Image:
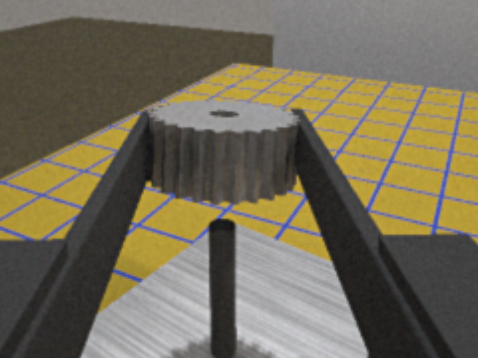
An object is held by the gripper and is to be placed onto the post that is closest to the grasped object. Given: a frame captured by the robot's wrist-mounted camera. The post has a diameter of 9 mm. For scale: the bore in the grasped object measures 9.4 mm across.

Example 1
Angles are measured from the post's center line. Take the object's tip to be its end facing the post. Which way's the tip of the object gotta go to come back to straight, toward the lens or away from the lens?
Away
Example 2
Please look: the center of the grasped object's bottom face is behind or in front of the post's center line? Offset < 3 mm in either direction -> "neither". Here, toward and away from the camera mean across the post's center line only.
neither
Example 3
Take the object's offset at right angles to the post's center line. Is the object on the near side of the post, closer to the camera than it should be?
No
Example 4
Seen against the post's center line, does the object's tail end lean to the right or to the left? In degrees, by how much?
Right, 3°
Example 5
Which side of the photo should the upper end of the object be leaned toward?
The left.
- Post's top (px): (222, 225)
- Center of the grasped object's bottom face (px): (221, 176)
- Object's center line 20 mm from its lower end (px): (224, 114)
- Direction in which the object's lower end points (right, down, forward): [-0.04, 1.00, 0.09]
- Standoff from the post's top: 16.5 mm
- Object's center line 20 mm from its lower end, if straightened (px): (221, 116)
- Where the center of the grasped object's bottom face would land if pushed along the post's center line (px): (222, 222)
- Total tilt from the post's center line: 9°
